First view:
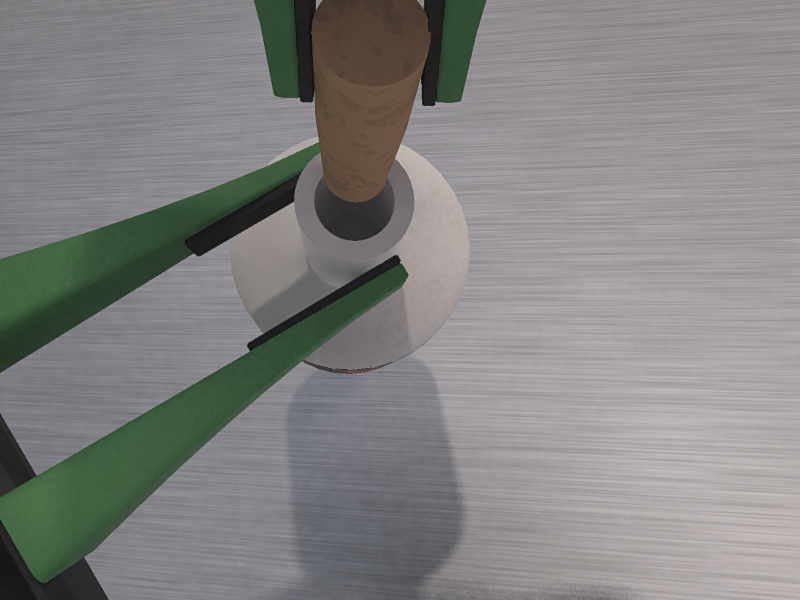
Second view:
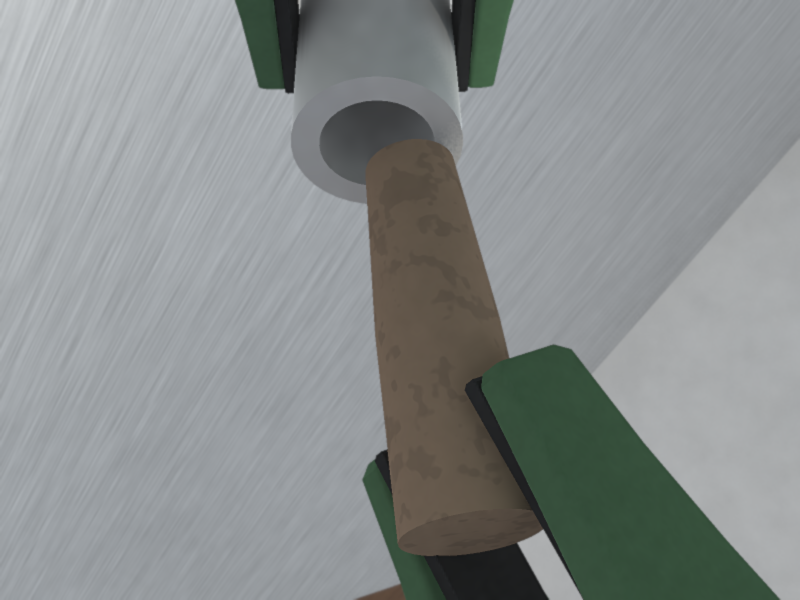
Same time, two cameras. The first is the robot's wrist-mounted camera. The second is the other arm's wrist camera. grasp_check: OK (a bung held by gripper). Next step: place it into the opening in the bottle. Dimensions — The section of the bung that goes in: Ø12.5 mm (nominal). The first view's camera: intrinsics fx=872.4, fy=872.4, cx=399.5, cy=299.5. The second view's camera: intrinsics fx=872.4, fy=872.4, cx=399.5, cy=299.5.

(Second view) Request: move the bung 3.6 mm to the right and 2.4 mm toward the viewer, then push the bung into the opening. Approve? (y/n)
No. That move goes the wrong way. Swing the bung's back end 6° to the left and 6° toward the viewer, pivoting on its tip. Shift the bung 3.6 mm to the left and 2.4 mm toward the viewer. Then slide it straight in.
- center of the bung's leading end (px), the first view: [355, 172]
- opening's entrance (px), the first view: [354, 201]
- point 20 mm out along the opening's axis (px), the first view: [356, 169]
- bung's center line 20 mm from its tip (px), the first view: [361, 115]
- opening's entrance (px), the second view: [377, 145]
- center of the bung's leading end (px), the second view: [409, 169]
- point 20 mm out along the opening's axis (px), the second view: [378, 290]
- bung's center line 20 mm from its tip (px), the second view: [437, 325]
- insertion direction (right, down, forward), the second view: [-0.02, -0.80, 0.60]
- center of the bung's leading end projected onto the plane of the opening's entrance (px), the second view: [409, 160]
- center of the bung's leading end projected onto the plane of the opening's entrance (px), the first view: [355, 174]
